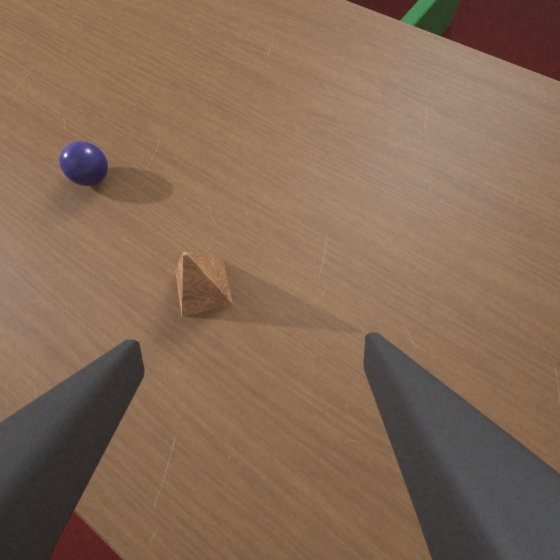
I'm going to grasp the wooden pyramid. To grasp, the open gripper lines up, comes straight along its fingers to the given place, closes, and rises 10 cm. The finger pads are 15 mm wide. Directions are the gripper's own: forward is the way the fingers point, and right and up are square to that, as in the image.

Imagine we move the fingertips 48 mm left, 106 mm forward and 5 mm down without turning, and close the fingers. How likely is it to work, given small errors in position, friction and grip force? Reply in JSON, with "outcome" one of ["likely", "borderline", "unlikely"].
{"outcome": "unlikely"}

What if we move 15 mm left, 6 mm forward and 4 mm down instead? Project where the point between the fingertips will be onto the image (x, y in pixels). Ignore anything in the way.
(212, 355)

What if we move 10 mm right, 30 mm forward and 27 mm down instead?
(283, 368)

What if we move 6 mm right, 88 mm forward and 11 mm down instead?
(273, 286)

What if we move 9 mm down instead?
(254, 376)

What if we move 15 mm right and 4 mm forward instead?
(297, 346)

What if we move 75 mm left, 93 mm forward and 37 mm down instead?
(144, 324)

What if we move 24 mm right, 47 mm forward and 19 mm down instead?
(312, 331)

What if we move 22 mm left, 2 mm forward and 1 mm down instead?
(190, 354)
